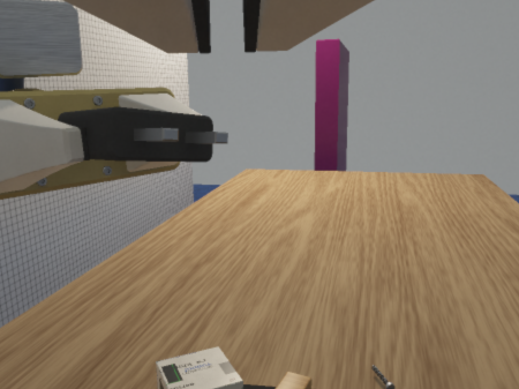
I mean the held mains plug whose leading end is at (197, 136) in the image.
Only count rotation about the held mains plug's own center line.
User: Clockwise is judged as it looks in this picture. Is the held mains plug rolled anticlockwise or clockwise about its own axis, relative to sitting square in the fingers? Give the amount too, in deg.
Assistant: 8° clockwise
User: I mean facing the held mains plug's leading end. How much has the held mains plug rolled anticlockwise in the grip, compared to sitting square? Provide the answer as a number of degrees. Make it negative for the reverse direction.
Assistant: -8
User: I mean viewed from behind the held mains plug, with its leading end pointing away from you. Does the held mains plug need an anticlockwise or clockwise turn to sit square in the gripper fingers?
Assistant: Clockwise
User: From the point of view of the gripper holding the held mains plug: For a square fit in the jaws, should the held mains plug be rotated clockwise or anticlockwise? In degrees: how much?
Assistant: 8° clockwise
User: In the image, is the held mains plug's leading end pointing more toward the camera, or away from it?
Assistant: Toward
